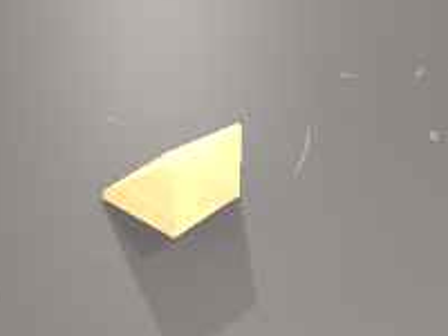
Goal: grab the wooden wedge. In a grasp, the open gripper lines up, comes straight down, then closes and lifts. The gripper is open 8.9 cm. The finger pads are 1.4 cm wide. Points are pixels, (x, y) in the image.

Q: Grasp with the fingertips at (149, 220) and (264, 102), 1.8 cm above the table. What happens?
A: It's held firmly, and lifts cleanly.
